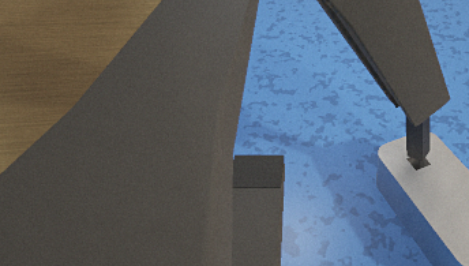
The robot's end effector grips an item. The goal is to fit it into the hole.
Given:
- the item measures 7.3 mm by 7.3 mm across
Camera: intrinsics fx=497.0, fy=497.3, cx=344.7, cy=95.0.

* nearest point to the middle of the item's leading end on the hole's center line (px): [419, 157]
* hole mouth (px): [418, 161]
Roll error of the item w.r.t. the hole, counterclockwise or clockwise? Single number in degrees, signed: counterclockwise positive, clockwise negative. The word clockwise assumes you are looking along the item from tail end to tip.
31.5
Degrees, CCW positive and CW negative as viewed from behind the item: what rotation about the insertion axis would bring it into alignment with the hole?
-31.5°
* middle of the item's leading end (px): [418, 153]
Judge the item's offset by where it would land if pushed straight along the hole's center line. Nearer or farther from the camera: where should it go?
nearer
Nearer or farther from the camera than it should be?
farther
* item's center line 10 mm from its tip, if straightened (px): [421, 136]
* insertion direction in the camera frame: [-0.01, 0.77, 0.63]
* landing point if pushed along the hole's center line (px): [417, 158]
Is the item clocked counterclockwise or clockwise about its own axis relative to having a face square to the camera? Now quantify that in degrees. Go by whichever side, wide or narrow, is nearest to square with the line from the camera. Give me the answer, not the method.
26.0° clockwise
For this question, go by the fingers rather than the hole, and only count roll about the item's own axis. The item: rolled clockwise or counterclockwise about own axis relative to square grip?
counterclockwise
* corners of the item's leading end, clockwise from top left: [414, 145], [430, 150], [422, 162], [406, 156]
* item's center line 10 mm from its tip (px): [418, 136]
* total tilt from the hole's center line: 6.4°
